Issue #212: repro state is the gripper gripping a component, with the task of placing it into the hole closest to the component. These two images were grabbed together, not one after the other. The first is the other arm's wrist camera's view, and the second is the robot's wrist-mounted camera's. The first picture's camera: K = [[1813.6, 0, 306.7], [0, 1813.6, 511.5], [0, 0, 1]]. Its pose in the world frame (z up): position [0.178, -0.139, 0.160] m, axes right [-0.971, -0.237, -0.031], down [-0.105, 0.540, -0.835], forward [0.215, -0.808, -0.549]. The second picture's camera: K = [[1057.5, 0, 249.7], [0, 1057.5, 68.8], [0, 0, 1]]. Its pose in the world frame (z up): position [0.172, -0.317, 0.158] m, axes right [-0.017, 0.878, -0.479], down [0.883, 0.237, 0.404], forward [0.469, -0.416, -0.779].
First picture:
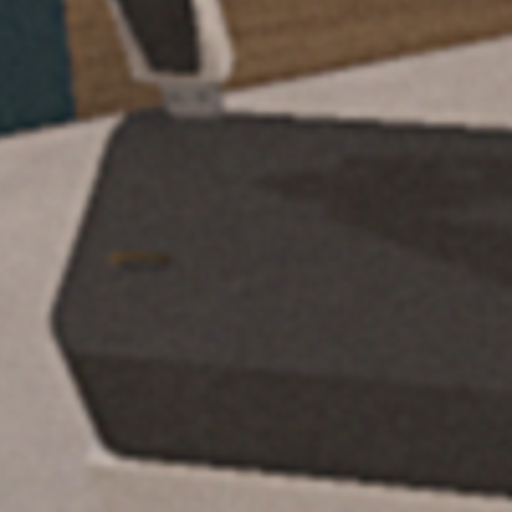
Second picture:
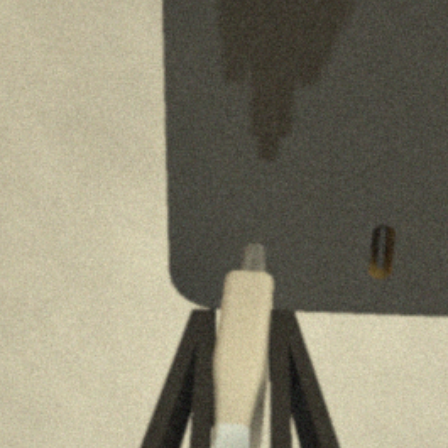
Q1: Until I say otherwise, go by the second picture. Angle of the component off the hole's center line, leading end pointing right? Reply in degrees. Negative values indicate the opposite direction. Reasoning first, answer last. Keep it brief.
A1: Leading end at (254, 269)
20 mm back along its center line: (237, 403)
If it were straight, that would be at (248, 396)
The difference has a component of 11.8 px left
At about 9.95 px/mm, that's 11.8 / 9.95 = 1.2 mm
Its tail end leans asin(1.2 / 20) = 3° that way, so its leading end points right
Final answer: 3
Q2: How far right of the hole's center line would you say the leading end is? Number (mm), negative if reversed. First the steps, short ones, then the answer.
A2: Leading end at (254, 269), hole at (382, 252)
Gap along the axis ≈ 12.8 mm
Pushed straight in, it lands at (257, 205)
Its miss has a component of 122.5 px left
Scale that way ≈ 7.78 px/mm
Offset = 122.5 / 7.78 = 15.7 mm
Final answer: -15.7
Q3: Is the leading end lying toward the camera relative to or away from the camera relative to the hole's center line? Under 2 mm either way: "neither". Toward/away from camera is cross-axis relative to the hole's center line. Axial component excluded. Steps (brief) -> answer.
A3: The second picture: leading end at (254, 269), hole at (382, 252)
The first picture: leading end at (197, 109), hole at (140, 260)
Let g be the gap along the axis, d the offset away from the second picture's camera, and s the offset to the right in the second picture
s ≈ -15.7 mm
In the second picture it looks 0.4 mm out along the axis: 0.61 g + 0.79 d + 0.07 s = 0.4
In the first picture it looks 13.9 mm across the axis (right is positive): -0.91 d - 0.41 s = 13.9
Solving: g = 13.1 mm, d = -8.2 mm
Final answer: Toward
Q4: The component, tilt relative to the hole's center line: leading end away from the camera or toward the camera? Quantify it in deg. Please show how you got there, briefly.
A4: If it were straight, the component would be seen about 39° from end-on
It's seen about 42° from end-on
Its tail end leans 42 - 39 = 3° away from the camera, so its leading end points toward the camera
Final answer: Toward, 3 deg
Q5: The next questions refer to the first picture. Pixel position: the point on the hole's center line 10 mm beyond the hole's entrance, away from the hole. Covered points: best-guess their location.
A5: (124, 213)
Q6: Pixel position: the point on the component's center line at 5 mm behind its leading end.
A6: (188, 81)
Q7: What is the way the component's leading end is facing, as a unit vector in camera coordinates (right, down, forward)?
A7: [0.18, 0.56, 0.81]
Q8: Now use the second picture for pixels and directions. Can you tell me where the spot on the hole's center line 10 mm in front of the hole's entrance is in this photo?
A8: (388, 303)
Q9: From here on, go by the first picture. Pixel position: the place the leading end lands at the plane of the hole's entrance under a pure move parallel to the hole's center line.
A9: (213, 171)
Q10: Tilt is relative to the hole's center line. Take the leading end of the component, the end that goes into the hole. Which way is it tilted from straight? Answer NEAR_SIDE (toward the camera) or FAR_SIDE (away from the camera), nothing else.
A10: NEAR_SIDE
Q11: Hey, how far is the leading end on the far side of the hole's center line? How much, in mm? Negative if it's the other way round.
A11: 11.6
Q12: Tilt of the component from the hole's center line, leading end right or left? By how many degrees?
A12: Right, 2 deg
